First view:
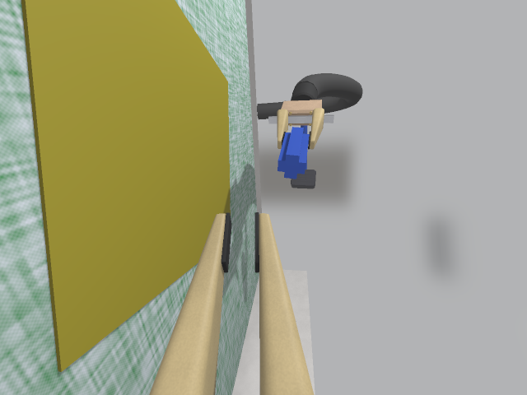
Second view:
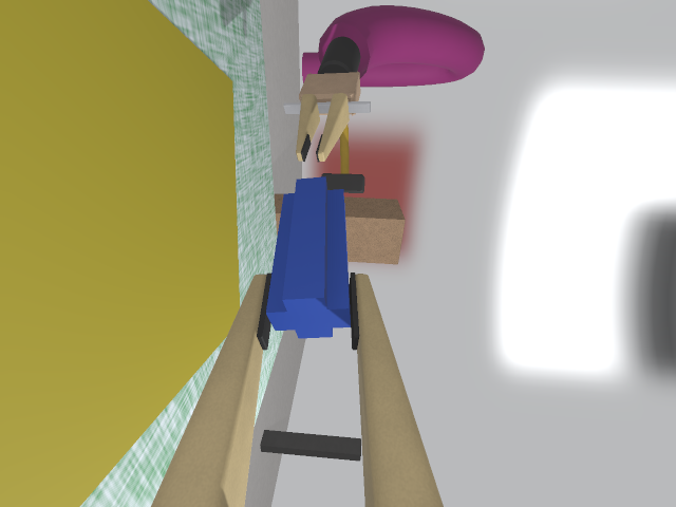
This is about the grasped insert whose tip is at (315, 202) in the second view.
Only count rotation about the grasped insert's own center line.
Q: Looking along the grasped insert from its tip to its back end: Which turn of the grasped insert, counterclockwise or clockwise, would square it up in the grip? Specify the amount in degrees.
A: Counterclockwise, 5°
